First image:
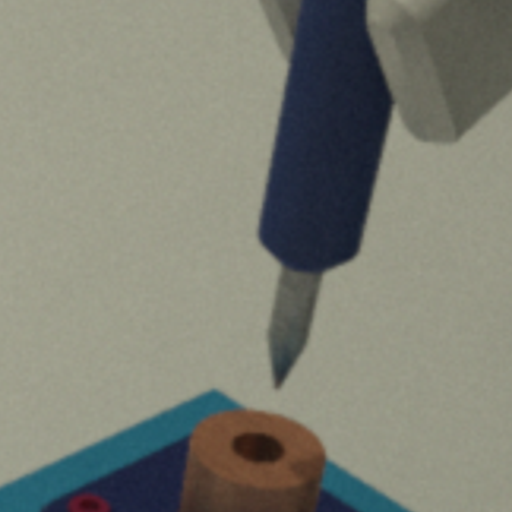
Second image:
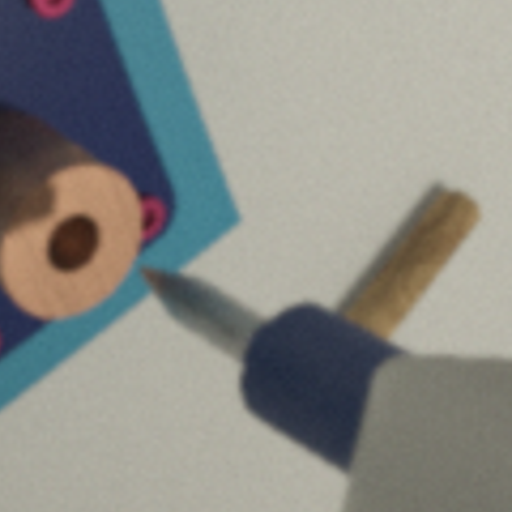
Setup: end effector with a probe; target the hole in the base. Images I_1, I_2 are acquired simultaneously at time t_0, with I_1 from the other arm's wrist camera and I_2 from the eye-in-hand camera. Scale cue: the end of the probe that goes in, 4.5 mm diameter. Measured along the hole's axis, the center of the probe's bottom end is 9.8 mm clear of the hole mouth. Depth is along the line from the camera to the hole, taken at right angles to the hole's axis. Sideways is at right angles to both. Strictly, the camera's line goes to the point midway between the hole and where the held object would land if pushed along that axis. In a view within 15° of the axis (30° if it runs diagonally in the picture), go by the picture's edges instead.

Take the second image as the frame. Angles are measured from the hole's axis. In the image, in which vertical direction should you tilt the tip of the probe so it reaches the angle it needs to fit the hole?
Up
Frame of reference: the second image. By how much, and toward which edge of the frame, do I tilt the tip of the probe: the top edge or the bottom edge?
2° toward the top edge
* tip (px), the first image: (276, 387)
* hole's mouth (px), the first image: (258, 447)
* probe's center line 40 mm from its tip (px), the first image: (349, 48)
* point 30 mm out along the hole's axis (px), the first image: (302, 213)
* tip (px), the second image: (140, 268)
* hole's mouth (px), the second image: (73, 243)
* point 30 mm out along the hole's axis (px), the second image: (295, 406)
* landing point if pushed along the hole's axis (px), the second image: (77, 220)
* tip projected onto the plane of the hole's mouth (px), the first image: (263, 459)
